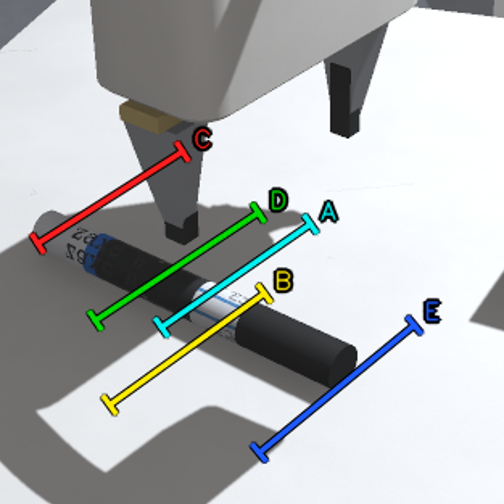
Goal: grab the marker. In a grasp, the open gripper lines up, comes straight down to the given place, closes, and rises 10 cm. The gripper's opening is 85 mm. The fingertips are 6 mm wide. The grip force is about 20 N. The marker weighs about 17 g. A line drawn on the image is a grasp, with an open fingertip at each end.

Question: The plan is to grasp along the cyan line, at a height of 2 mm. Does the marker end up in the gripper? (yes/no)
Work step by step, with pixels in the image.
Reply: Open fingertips: (161, 327) and (310, 224)
Way in: clear.
The fingers overlap it by 14 mm from their tips.
Width at the pads: 15 mm
Once gripped, the pads press on it head-on.
Weight: about 17 g
Center of mass: (185, 294), 1 mm horizontally from the middle of where it's gripped
The pads can hold that.
Answer: yes
